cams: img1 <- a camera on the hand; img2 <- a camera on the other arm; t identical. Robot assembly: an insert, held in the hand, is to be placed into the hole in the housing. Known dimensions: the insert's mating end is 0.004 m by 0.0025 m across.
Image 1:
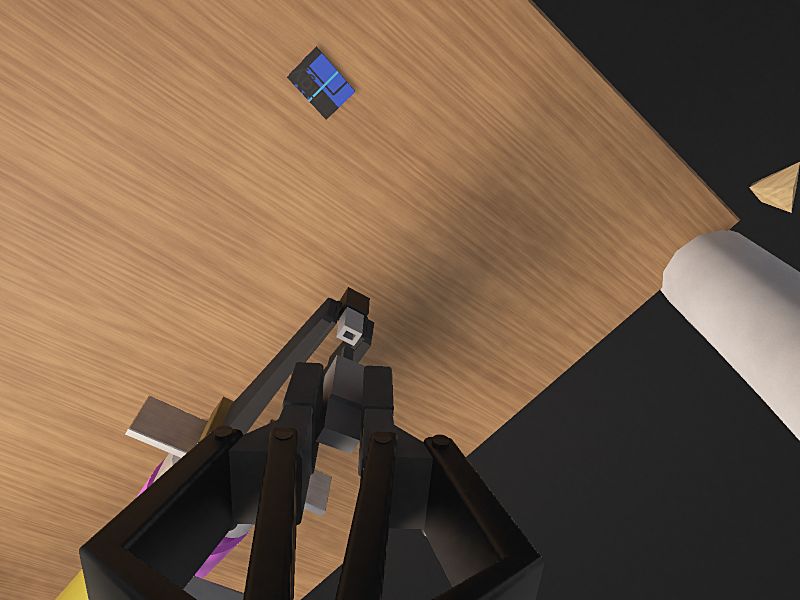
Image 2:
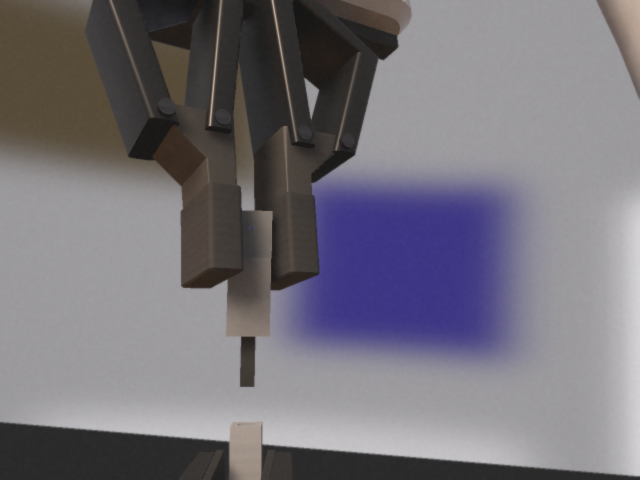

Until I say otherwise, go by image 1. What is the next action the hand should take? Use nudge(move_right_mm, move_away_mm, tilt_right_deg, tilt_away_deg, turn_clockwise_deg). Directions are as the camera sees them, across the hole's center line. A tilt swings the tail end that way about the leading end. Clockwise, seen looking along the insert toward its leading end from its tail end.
nudge(-0.2, 0.2, -1, 0, 3)
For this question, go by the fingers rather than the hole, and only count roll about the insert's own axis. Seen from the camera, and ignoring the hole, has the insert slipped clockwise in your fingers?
Yes
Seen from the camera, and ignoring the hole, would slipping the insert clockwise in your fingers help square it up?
No
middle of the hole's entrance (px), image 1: [349, 335]
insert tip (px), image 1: [347, 349]
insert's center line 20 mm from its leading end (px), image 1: [344, 381]
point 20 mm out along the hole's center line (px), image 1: [345, 364]
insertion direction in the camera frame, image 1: [-0.02, -0.49, 0.87]
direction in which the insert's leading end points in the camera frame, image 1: [-0.03, -0.49, 0.87]
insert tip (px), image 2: [247, 386]
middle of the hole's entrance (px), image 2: [246, 424]
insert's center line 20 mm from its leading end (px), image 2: [248, 313]
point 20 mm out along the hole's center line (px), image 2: [247, 349]
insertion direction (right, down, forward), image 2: [0.01, 0.99, -0.13]
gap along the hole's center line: 10.0 mm
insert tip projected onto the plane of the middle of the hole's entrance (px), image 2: [246, 424]
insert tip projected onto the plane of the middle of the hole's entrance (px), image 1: [349, 335]
